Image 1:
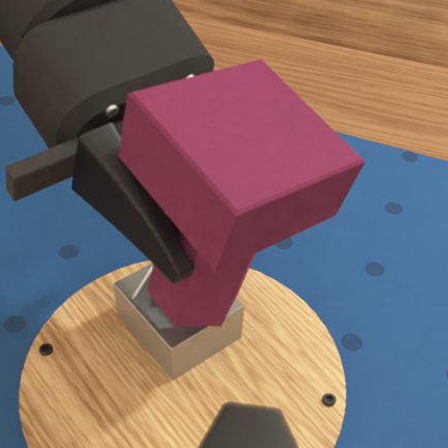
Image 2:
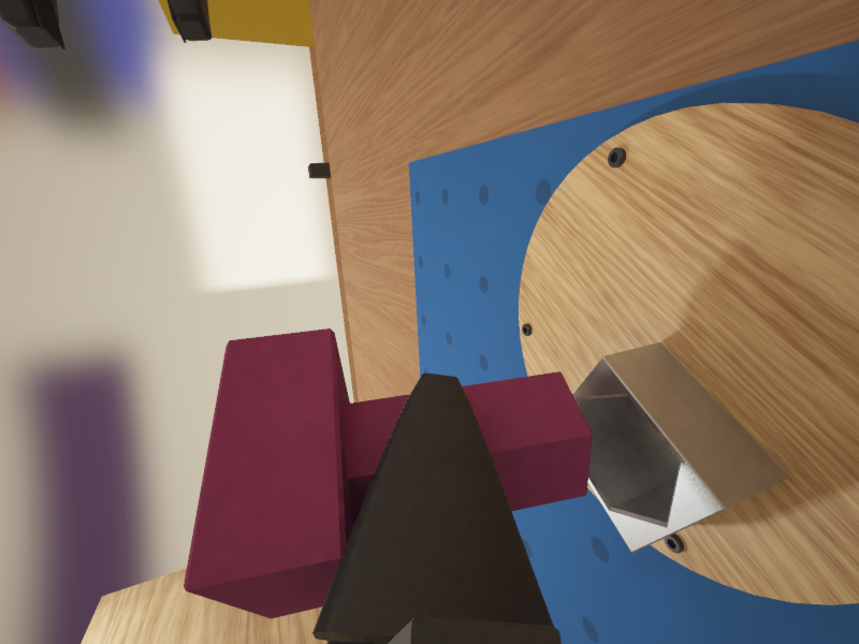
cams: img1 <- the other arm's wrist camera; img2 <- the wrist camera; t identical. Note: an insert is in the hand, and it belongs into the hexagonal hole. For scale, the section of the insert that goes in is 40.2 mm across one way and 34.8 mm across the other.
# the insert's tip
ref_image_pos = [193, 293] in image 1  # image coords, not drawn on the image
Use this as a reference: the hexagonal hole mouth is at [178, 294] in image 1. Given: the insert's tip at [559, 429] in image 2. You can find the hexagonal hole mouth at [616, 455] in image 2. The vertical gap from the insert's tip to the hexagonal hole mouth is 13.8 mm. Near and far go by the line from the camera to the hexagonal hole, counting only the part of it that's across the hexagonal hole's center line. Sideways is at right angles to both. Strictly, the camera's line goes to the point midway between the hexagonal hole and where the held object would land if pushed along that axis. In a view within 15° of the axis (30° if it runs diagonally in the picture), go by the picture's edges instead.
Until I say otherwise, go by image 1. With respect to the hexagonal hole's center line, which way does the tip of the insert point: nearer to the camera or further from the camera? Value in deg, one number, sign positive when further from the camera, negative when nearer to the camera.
4

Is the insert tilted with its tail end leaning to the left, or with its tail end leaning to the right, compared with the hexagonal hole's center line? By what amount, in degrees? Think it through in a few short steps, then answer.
Tip at [193, 293]
50 mm back along its center line: [220, 215]
If it were straight, that would be at [193, 207]
The difference has a component of 26.7 px to the right
At about 2.7 px/mm, that's 26.7 / 2.7 = 9.9 mm
Its tail end leans asin(9.9 / 50) = 11° that way, so its tip points to the left
So: 11° right

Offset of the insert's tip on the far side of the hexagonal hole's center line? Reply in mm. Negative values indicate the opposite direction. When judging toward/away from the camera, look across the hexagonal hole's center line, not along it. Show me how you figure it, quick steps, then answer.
Image 1: tip at [193, 293], hexagonal hole at [178, 294]
Image 2: tip at [559, 429], hexagonal hole at [616, 455]
Let g be the gap along the axis, d the offset away from image 1's camera, and s the offset to the right in image 1
s ≈ 6.6 mm
In image 1 it looks 0.3 mm out along the axis: 0.64 g + 0.77 d - 0.01 s = 0.3
In image 2 it looks -12.7 mm across the axis (down is positive): 0.92 d - 0.4 s = -12.7
Solving: g = 13.7 mm, d = -10.9 mm
So: -10.9

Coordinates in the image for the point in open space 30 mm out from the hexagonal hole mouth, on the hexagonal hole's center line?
[176, 248]

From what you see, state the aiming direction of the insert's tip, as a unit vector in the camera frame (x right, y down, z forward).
[-0.25, 0.57, 0.78]

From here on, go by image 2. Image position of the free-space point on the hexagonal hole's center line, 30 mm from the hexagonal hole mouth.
[536, 485]

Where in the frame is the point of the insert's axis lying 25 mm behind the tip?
[482, 442]

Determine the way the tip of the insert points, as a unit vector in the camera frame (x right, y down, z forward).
[0.98, -0.12, 0.16]

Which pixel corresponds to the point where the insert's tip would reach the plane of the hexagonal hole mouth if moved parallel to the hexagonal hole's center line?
[593, 418]

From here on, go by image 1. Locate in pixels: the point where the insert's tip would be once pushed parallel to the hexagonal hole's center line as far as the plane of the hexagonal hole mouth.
[193, 312]

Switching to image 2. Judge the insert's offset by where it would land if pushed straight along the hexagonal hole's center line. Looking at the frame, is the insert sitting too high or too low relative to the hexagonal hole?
Too high

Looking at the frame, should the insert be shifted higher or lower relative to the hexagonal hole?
Lower
